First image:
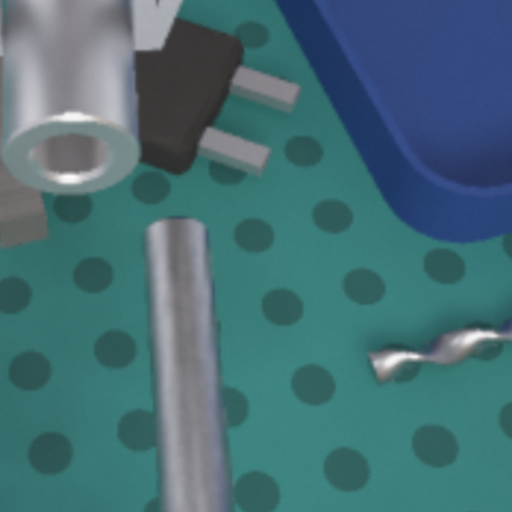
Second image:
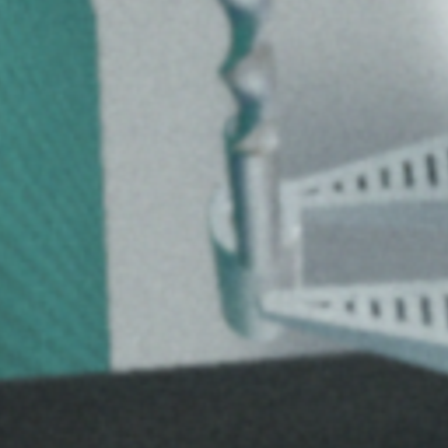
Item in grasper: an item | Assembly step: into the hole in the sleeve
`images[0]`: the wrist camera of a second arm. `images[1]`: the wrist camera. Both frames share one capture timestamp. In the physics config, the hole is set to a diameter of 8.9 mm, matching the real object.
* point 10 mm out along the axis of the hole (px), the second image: (252, 189)
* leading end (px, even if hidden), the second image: (258, 252)
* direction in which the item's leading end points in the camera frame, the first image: [-0.03, -0.86, 0.50]
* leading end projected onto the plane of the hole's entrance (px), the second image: (260, 276)
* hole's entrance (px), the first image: (71, 158)
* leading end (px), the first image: (175, 229)
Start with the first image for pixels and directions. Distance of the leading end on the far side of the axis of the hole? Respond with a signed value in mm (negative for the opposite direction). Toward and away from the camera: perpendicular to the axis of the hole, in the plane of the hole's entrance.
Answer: -0.1
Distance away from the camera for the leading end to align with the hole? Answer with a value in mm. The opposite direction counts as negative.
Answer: +0.1
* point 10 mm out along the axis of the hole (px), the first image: (72, 231)
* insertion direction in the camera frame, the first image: [-0.03, -0.86, 0.50]
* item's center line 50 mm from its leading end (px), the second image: (248, 101)
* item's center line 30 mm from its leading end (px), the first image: (195, 488)
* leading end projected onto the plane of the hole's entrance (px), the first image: (168, 153)
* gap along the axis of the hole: 10.6 mm
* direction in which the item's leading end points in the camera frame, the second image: [0.02, 0.45, 0.89]
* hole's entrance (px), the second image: (254, 214)
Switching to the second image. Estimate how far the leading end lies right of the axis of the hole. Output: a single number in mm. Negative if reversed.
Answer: +0.3
